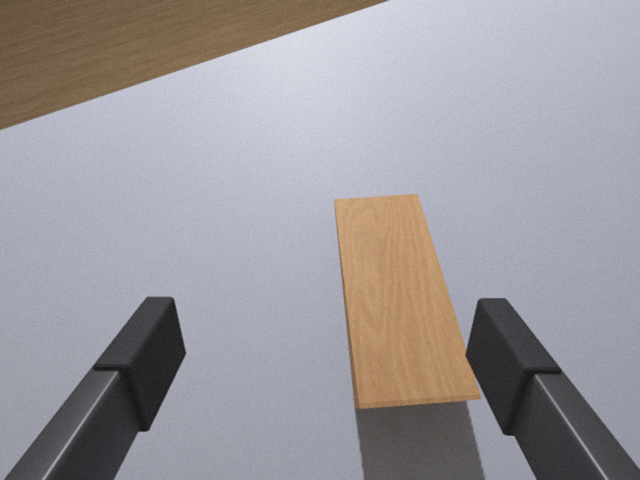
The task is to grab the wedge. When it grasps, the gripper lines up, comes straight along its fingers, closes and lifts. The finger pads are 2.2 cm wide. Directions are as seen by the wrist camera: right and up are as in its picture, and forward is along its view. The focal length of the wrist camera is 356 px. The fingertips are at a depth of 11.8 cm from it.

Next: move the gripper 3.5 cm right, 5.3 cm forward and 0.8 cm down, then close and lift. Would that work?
Yes

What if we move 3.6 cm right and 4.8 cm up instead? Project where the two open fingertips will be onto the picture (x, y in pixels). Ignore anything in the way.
[289, 183] and [580, 183]

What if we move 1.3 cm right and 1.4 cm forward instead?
[231, 317] and [489, 318]

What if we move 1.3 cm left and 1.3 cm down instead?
[143, 366] and [431, 368]

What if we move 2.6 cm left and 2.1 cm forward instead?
[136, 313] and [381, 315]

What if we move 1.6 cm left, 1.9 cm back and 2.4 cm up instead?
[97, 256] and [442, 257]

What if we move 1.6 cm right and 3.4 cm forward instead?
[250, 307] and [475, 308]
